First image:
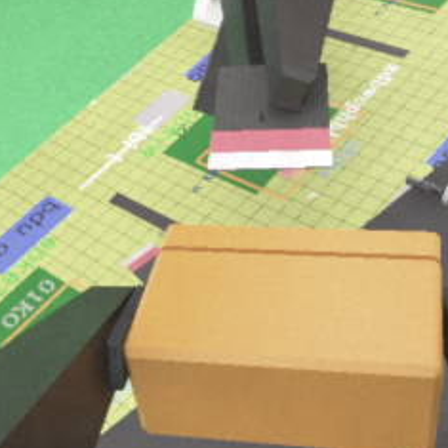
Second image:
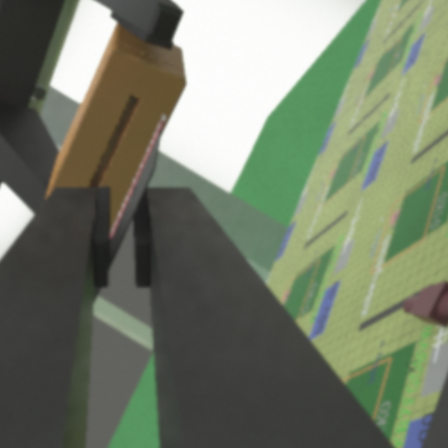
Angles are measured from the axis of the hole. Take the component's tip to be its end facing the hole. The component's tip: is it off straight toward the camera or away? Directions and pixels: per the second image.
Away, by 7.9°.

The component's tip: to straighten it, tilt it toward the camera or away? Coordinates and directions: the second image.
Toward, by 7.9°.

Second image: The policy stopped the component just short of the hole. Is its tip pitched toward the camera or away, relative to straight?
Its tip is pitched away from the camera.

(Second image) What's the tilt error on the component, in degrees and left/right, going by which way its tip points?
3.8° right

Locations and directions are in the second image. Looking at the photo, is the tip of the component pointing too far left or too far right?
It's pointing too far right.

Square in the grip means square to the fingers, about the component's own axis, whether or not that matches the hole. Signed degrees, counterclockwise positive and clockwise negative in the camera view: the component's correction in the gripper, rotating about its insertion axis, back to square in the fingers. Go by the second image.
22.9°

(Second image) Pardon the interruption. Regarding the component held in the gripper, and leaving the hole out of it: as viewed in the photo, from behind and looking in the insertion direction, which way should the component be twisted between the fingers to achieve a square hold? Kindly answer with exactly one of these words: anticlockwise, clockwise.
anticlockwise

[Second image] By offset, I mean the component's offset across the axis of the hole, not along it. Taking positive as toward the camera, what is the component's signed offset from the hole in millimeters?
+7.3 mm

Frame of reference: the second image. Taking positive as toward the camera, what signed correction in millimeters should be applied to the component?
-7.3 mm

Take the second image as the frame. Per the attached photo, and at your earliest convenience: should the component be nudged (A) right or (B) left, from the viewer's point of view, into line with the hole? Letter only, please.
B

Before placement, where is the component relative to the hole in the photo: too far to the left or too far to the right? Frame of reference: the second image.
It's too far to the right.

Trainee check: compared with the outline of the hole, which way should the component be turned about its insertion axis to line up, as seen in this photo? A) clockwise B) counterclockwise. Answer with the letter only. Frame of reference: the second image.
A

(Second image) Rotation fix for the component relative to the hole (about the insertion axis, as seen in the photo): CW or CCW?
CW

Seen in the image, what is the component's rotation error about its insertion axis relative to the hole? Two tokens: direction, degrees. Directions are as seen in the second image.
anticlockwise 1.5
